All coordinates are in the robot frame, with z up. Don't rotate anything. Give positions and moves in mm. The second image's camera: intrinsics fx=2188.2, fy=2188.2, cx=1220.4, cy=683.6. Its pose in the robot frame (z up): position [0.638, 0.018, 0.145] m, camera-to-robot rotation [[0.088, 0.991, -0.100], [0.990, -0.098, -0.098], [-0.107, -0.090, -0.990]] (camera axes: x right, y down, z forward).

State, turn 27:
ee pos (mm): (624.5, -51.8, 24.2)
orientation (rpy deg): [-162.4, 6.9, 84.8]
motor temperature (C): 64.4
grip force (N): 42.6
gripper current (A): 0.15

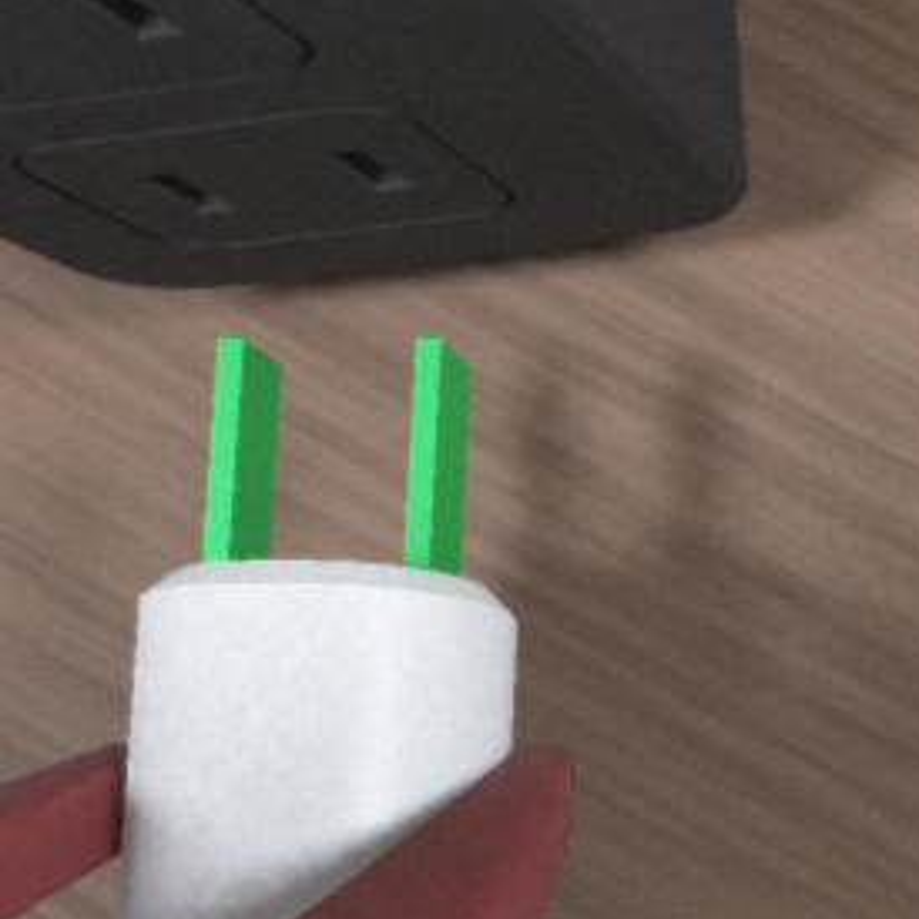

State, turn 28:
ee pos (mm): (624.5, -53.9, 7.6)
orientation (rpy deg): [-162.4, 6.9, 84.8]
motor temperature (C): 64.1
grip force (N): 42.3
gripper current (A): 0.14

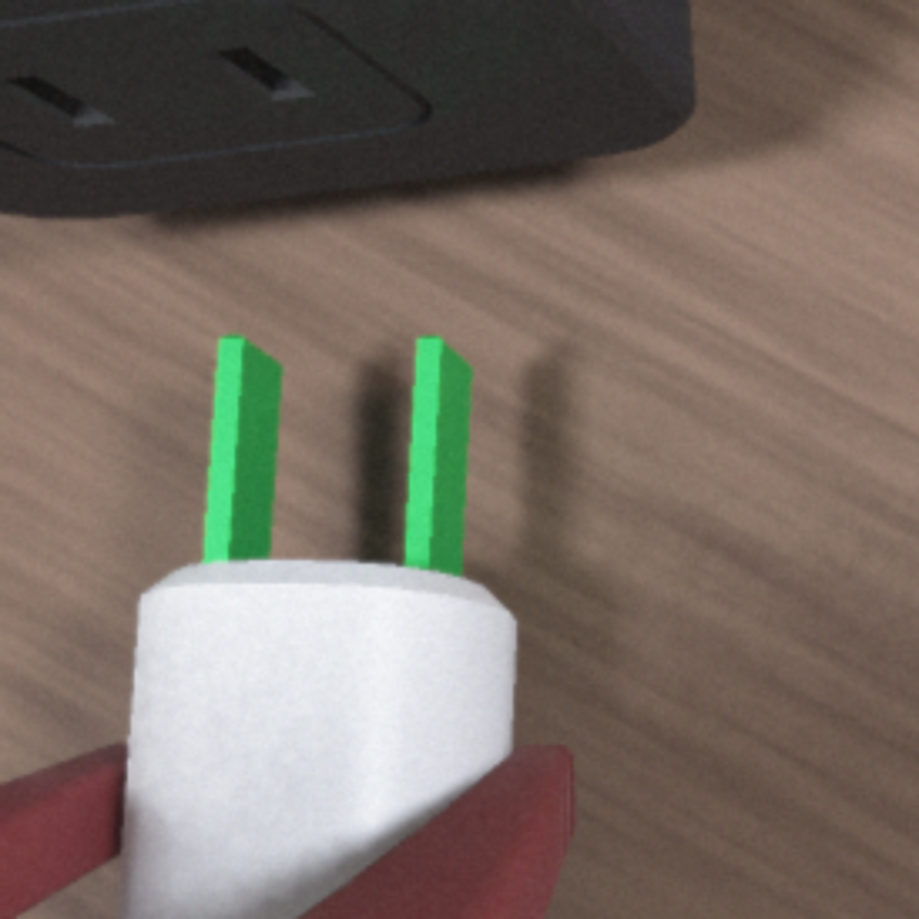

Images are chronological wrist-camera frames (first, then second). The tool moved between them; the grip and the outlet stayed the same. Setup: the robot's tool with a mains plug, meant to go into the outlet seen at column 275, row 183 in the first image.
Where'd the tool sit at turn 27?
(624.5, -51.8, 24.2)
